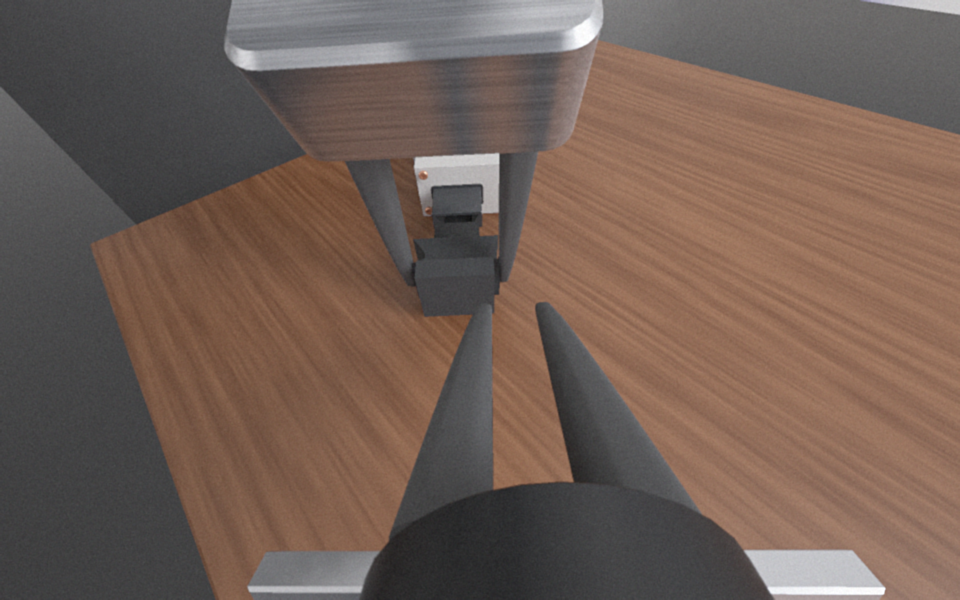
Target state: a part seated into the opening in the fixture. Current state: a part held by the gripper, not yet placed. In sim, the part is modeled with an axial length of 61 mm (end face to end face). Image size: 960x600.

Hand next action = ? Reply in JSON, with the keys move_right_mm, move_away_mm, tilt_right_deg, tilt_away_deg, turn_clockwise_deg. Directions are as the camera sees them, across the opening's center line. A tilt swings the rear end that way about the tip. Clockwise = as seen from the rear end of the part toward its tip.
{"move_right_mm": 0.0, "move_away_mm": 0.0, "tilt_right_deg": 0, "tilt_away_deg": 0, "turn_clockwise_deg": 0}
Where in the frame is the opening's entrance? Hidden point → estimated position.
(457, 220)
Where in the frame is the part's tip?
(457, 227)
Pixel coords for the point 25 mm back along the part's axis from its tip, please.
(457, 253)
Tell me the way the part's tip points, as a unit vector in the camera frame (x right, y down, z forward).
[-0.04, -0.78, 0.62]
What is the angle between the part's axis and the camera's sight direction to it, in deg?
40.0
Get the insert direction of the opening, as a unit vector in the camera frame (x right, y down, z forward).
[-0.04, -0.78, 0.62]
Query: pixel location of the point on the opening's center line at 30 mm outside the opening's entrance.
(457, 250)
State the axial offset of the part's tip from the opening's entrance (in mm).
7.5
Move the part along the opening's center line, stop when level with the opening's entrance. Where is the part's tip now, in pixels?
(457, 220)
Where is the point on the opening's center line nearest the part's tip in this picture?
(457, 227)
